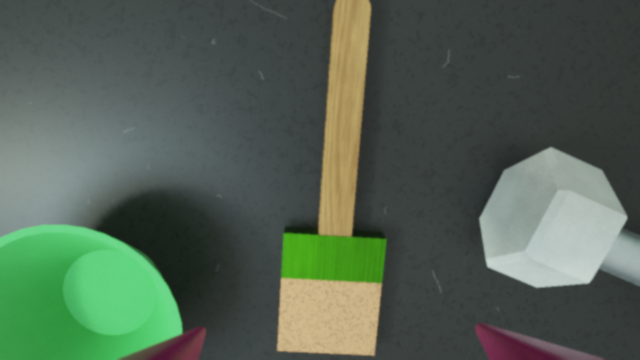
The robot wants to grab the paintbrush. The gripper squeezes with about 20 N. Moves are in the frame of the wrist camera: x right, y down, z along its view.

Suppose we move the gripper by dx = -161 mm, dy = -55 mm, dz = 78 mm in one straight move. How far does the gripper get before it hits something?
All the way
